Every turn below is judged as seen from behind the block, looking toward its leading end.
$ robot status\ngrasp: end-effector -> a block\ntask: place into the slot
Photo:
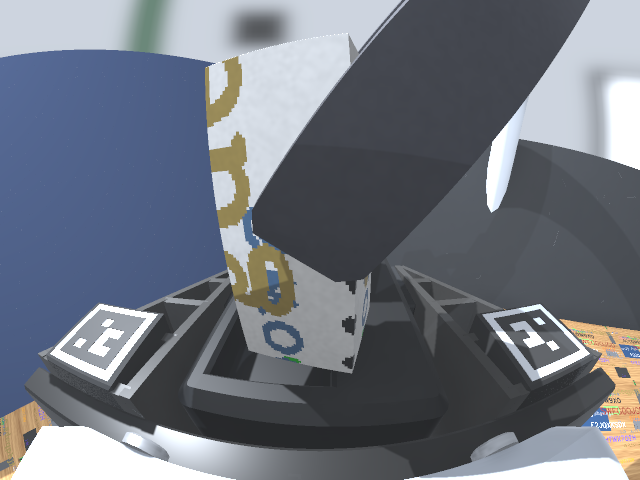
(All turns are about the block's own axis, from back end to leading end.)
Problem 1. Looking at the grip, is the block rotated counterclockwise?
no
